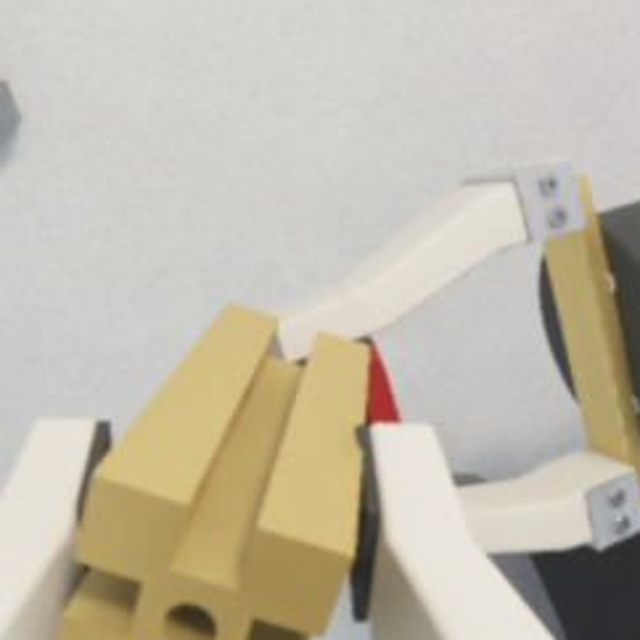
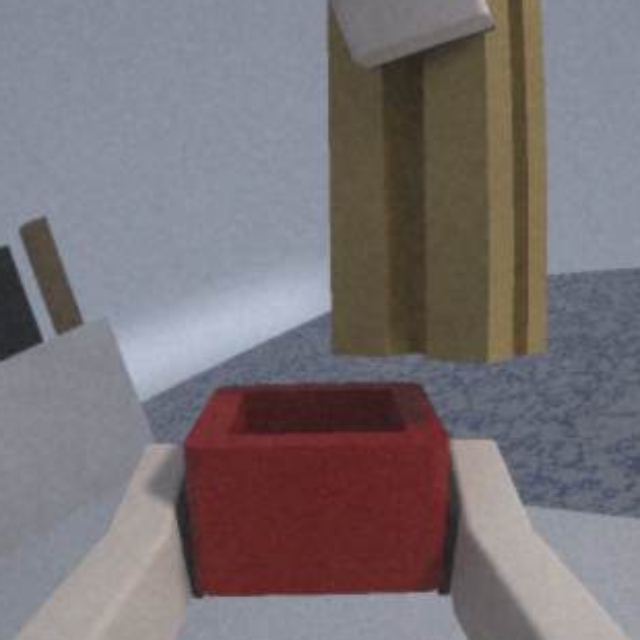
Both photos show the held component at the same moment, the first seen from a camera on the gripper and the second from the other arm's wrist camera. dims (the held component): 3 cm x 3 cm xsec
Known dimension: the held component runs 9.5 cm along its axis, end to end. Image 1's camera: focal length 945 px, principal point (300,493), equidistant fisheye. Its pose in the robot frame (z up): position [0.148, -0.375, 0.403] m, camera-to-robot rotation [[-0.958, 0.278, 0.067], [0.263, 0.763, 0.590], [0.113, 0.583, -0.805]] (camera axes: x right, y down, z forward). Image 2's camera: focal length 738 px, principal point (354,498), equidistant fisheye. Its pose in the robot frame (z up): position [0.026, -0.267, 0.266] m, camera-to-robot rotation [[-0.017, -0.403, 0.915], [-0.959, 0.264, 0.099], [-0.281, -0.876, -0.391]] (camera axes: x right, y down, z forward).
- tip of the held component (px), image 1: (278,390)
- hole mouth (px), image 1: (315,474)
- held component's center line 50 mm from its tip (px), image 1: (244,480)
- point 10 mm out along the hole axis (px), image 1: (316,490)
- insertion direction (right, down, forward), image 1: [-0.01, -0.36, 0.93]
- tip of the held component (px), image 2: (444,352)
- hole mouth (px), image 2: (317,409)
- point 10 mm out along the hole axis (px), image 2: (316,356)
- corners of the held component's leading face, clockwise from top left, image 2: (331,355), (411,343), (546,351), (488,363)
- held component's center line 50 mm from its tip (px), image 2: (441,88)
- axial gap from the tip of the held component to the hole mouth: 10 mm
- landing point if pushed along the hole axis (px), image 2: (442,406)
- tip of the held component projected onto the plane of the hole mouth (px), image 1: (278,378)
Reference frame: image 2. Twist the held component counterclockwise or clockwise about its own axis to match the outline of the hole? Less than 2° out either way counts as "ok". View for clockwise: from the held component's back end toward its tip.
counterclockwise
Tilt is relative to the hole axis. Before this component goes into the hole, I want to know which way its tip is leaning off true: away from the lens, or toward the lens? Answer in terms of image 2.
Toward the lens
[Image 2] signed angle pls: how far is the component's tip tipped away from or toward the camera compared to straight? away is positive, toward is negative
-5.7°
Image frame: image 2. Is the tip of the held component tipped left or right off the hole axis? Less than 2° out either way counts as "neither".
neither
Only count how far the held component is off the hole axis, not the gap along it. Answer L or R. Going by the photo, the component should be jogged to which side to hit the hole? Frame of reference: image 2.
L
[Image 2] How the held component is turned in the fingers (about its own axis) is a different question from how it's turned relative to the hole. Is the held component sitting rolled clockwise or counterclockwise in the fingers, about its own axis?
clockwise
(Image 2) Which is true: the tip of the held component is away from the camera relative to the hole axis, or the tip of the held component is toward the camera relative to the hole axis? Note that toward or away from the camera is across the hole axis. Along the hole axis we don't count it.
away
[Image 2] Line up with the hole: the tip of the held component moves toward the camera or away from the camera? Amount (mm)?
toward, 3 mm
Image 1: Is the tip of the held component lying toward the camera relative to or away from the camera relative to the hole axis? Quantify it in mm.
toward, 22 mm
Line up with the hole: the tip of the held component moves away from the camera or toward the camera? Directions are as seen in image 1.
away
